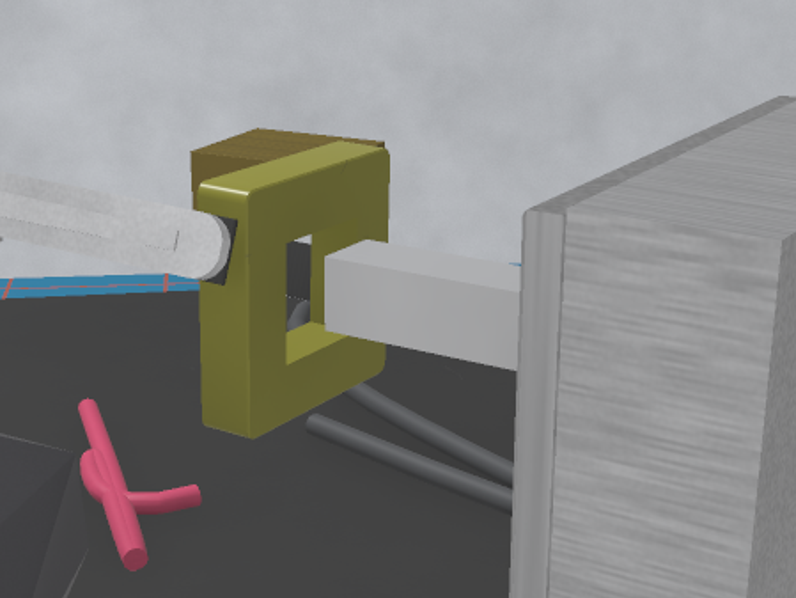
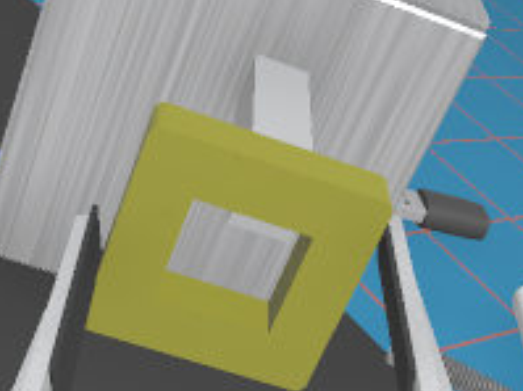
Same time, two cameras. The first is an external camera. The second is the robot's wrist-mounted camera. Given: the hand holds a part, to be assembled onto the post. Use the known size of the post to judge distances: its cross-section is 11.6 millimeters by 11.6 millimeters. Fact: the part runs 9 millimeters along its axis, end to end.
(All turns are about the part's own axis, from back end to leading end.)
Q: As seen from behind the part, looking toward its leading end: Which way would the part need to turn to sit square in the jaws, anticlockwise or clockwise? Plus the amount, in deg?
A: Anticlockwise, 21 degrees
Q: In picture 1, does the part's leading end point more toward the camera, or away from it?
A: Toward
